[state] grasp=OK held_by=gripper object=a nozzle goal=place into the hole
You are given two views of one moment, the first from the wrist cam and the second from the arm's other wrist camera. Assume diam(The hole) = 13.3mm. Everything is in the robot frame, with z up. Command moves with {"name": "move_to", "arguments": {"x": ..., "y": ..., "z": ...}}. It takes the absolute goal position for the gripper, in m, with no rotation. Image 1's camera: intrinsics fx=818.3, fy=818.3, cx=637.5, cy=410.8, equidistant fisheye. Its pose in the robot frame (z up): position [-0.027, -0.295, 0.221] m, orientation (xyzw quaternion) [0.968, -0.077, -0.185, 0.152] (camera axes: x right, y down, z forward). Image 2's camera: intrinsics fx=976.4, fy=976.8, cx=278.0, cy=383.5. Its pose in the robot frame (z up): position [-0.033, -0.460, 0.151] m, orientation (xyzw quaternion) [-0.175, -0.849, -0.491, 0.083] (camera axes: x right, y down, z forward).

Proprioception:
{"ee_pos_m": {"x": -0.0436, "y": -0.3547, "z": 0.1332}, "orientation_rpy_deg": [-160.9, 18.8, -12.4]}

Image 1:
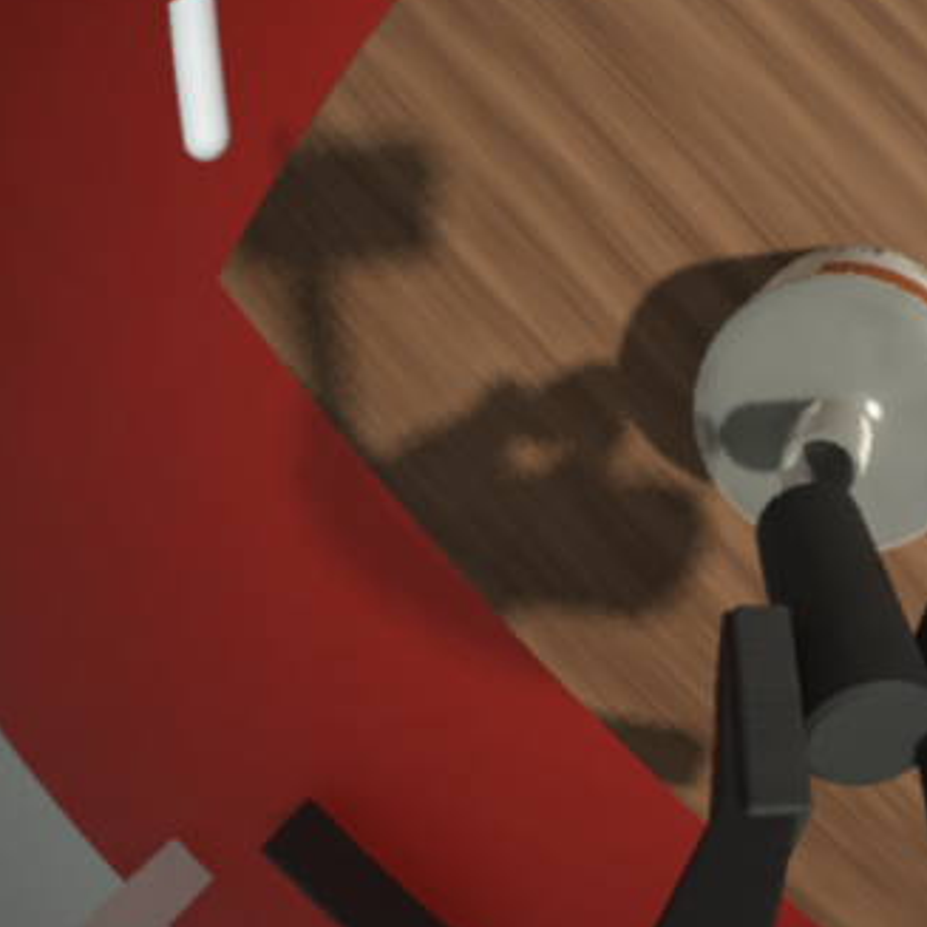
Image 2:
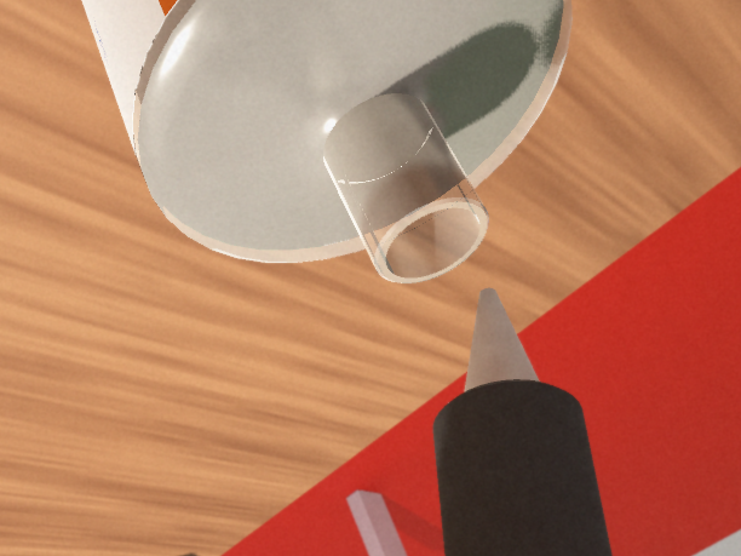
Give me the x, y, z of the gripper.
{"x": -0.0436, "y": -0.3547, "z": 0.1332}
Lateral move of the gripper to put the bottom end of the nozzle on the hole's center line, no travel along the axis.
{"name": "move_to", "arguments": {"x": -0.0395, "y": -0.3585, "z": 0.1332}}
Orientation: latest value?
[-160.9, 18.8, -12.4]
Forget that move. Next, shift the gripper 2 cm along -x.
{"name": "move_to", "arguments": {"x": -0.0636, "y": -0.3547, "z": 0.1332}}
